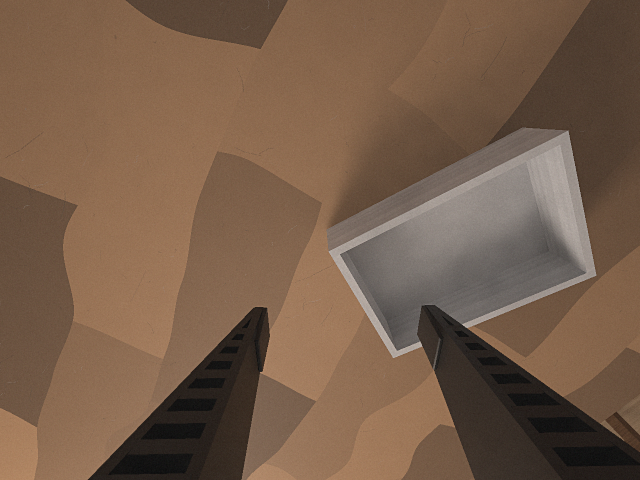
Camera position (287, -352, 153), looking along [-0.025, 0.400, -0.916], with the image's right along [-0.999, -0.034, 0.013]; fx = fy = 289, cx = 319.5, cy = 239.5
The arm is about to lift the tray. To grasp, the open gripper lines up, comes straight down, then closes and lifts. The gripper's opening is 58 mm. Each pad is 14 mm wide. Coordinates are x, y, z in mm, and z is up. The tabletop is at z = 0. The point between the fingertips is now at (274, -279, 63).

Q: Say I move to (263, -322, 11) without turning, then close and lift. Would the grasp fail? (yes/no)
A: yes

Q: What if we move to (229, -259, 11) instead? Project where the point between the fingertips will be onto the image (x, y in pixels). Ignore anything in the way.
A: (410, 290)

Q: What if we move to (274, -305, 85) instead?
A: (357, 294)
